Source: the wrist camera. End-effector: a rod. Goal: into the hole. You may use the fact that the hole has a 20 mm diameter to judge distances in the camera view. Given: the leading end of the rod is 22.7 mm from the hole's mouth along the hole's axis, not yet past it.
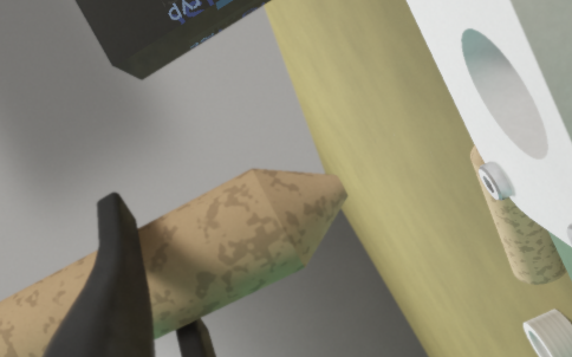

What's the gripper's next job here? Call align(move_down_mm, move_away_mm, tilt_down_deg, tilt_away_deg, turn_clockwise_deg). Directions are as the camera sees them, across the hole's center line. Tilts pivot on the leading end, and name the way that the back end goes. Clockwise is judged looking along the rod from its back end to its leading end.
align(-0.7, -6.6, 1, 1, 0)
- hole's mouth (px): (502, 94)
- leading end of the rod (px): (342, 185)
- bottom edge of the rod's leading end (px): (348, 196)
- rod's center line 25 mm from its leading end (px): (192, 260)
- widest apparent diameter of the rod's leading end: 24 px
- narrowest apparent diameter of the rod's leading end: 2 px
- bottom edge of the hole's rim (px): (541, 159)
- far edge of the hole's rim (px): (484, 104)
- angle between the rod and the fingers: 92°
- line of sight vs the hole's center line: 75°
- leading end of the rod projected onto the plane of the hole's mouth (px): (493, 105)
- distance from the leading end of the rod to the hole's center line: 7 mm
